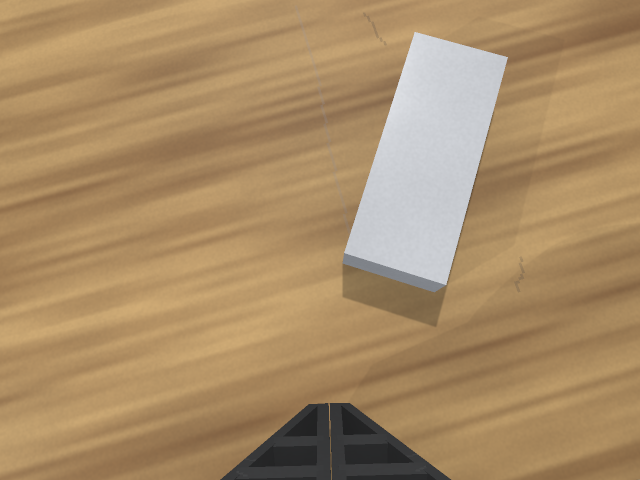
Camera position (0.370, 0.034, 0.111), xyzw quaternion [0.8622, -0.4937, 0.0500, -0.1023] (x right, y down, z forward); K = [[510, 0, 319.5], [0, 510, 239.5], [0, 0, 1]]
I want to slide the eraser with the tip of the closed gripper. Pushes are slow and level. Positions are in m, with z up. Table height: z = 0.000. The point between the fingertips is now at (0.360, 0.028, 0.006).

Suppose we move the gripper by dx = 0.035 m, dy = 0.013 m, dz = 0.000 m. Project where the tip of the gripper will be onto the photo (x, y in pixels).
(360, 235)

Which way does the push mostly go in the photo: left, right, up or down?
up

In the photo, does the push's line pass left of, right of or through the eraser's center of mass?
Left of it

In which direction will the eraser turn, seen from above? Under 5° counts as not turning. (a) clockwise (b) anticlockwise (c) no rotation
a

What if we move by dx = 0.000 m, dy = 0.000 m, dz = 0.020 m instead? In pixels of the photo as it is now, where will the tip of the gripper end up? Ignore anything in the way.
(330, 433)

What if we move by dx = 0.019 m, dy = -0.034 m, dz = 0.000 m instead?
(533, 423)
